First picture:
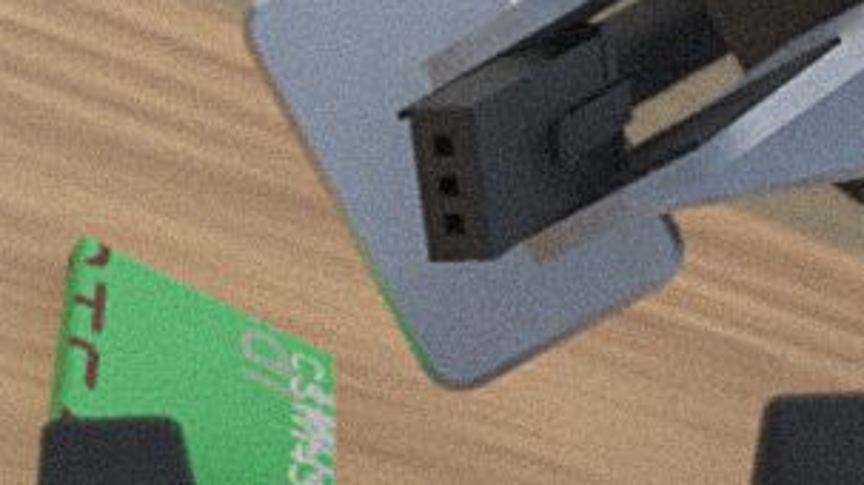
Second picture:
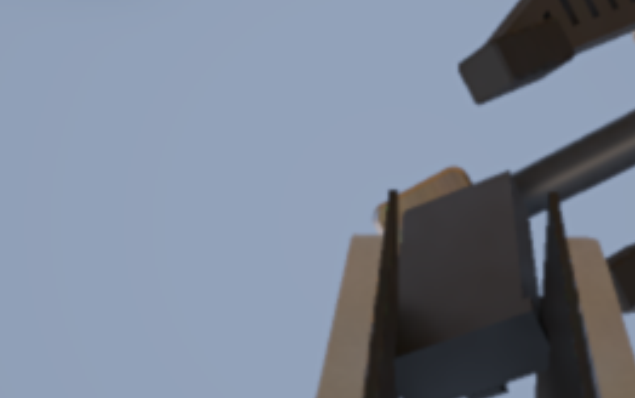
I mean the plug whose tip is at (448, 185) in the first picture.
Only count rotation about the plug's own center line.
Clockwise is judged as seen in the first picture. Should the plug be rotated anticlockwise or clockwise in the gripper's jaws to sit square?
anticlockwise

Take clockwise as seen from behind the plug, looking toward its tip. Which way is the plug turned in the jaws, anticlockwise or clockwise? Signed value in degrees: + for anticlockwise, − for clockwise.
25

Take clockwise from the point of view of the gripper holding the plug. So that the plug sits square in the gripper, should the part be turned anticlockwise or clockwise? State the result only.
clockwise

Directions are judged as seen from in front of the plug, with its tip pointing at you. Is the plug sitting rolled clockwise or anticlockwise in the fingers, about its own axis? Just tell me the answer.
clockwise
